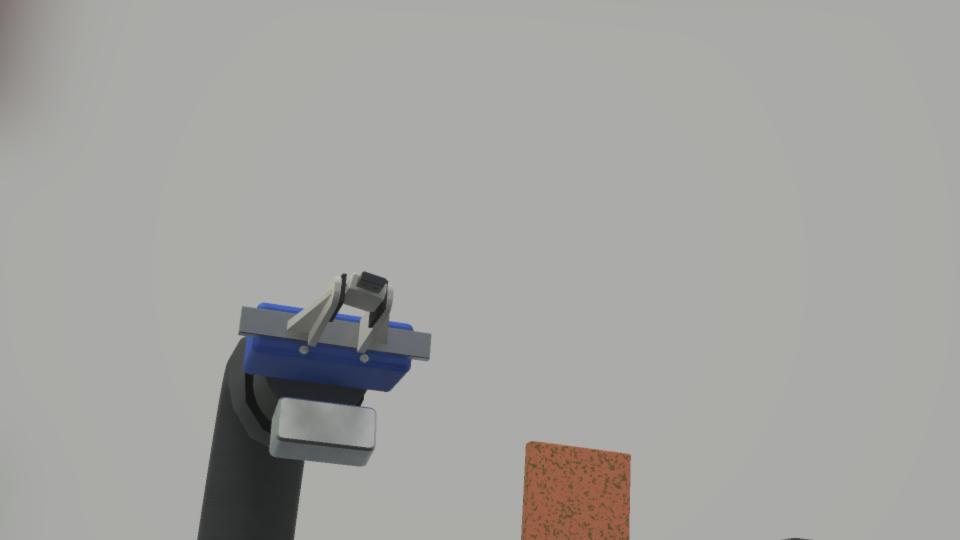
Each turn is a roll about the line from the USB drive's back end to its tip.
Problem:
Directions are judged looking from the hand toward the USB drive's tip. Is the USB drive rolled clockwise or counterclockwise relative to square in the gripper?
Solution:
Counterclockwise

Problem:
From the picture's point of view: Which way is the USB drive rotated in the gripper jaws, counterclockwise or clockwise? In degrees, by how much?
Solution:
10 degrees clockwise

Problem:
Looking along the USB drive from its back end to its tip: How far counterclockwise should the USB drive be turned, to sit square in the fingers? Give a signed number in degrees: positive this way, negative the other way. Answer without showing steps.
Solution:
-10
